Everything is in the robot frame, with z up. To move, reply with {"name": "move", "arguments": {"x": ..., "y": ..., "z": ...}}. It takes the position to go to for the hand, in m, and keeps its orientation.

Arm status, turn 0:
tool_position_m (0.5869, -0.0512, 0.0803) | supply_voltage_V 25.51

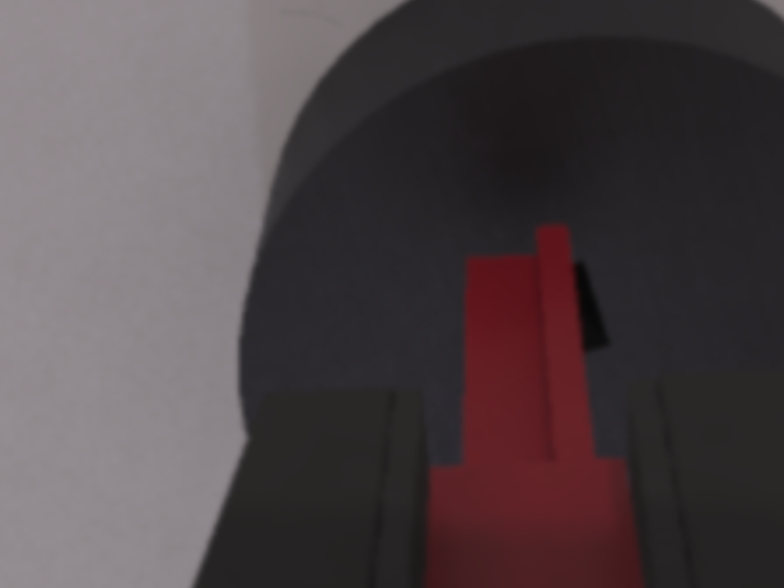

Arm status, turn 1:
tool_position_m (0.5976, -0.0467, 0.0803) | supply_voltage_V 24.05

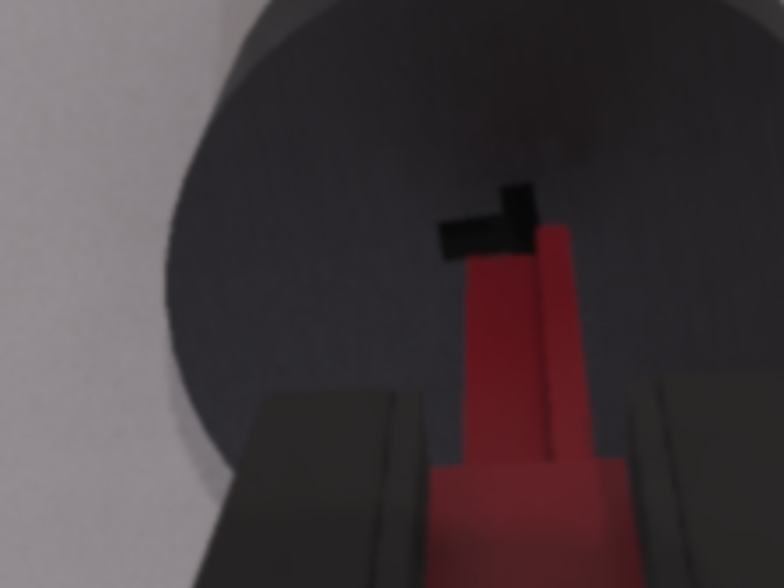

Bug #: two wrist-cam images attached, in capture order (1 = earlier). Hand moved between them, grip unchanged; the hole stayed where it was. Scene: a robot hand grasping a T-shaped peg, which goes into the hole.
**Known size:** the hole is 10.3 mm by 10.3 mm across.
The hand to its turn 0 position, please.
{"name": "move", "arguments": {"x": 0.5869, "y": -0.0512, "z": 0.0803}}

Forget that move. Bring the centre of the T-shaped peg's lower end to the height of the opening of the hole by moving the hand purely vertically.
{"name": "move", "arguments": {"x": 0.5976, "y": -0.0467, "z": 0.0713}}

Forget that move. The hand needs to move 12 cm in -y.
{"name": "move", "arguments": {"x": 0.5976, "y": -0.1667, "z": 0.0803}}
